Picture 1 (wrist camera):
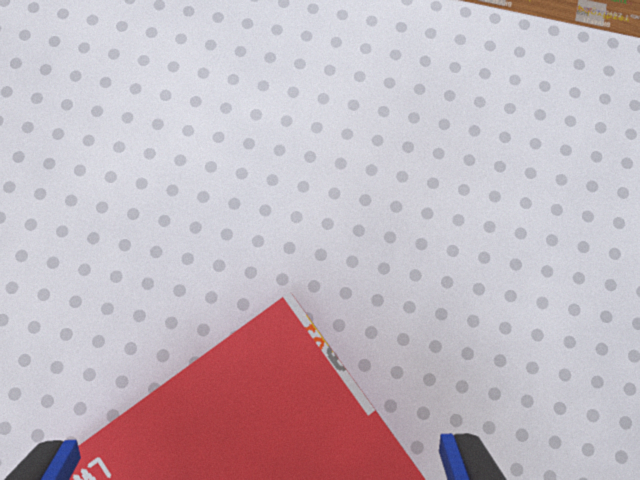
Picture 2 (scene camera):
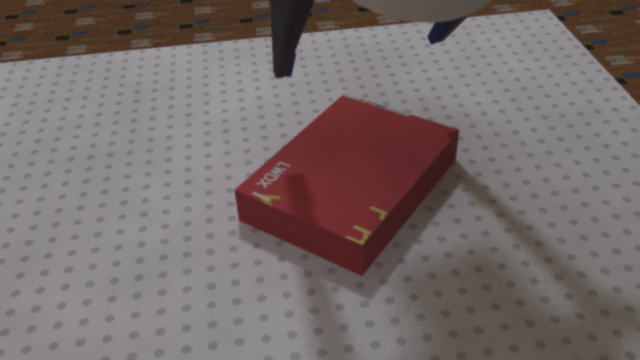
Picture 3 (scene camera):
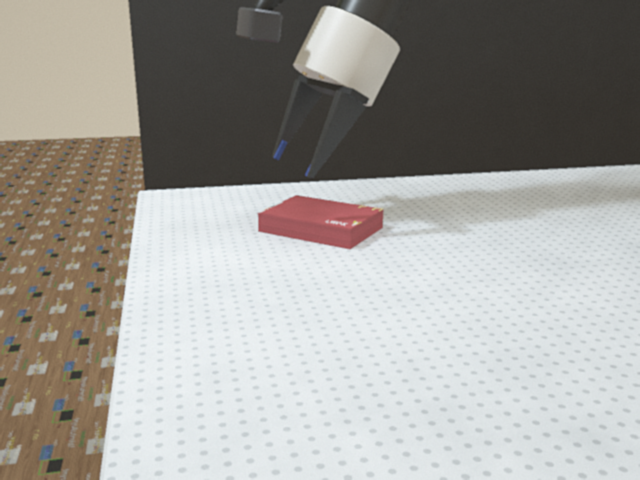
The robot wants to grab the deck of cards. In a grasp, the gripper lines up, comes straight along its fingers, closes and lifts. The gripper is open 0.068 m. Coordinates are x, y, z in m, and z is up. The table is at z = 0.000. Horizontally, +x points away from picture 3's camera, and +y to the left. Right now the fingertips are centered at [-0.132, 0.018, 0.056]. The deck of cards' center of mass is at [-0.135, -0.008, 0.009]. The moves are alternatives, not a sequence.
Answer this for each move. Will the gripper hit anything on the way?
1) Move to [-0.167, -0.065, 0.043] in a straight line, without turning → No
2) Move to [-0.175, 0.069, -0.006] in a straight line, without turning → Yes
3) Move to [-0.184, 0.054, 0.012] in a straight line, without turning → No
